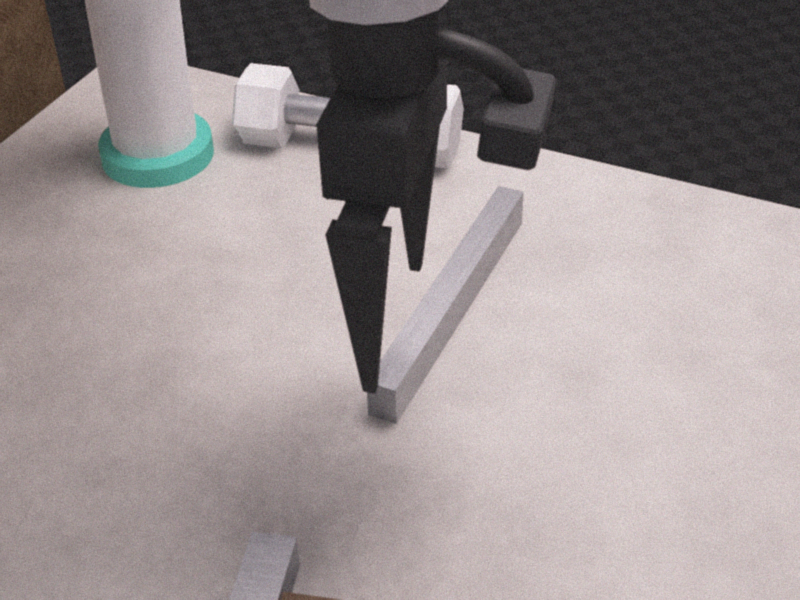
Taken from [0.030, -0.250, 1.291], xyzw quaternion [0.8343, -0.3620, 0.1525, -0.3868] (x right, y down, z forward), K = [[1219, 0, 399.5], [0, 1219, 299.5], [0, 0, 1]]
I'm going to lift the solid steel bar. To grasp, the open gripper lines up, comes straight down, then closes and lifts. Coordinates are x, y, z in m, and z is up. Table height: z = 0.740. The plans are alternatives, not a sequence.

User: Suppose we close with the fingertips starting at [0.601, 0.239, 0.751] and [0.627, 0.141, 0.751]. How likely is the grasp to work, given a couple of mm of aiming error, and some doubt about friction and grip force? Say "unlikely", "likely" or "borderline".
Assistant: unlikely

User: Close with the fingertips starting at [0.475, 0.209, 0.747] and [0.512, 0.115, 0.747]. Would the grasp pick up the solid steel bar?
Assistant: Yes
